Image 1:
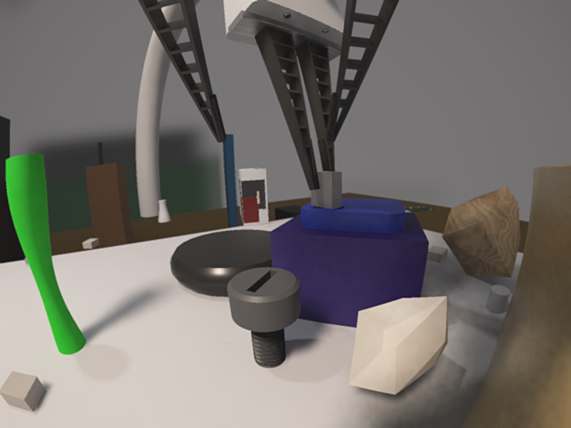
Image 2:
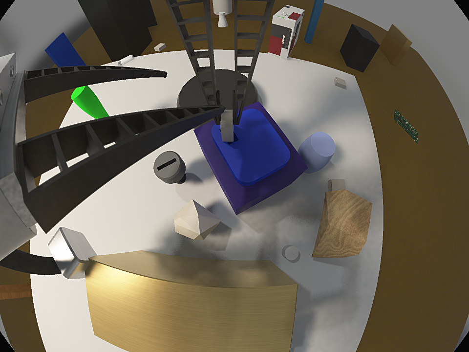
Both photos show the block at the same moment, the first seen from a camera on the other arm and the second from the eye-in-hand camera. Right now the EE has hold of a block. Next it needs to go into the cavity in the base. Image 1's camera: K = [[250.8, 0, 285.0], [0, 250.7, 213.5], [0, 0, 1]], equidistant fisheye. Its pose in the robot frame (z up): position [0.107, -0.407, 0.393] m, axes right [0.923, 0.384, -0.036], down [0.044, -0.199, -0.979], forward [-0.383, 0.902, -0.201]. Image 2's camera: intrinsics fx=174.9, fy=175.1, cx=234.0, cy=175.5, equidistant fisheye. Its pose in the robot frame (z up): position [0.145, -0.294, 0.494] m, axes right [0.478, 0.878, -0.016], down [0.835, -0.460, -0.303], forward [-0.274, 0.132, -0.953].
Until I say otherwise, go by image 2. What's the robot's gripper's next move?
Turn the block 29° anticlockwise, as seen from its tail end. Move the block 0.6 mm to the right and 1.5 mm toward the viewer. Then guide it straight in.
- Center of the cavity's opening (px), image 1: (328, 207)
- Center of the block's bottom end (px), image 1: (326, 206)
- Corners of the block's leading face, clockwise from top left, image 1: (311, 206), (321, 204), (341, 207), (332, 209)
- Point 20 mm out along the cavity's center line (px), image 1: (328, 173)
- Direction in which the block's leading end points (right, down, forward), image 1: [0.04, 0.98, 0.20]
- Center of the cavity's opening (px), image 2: (228, 134)
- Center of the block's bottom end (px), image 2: (228, 132)
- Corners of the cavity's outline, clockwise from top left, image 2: (219, 129), (229, 124), (239, 139), (228, 144)
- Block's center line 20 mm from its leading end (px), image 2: (226, 118)
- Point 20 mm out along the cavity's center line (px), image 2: (227, 120)
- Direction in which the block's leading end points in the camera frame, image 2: [0.02, 0.30, 0.95]
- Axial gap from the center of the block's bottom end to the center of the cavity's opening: 0.1 mm
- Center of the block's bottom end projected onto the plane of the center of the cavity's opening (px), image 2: (228, 132)
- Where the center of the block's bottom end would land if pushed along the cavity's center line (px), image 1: (326, 206)
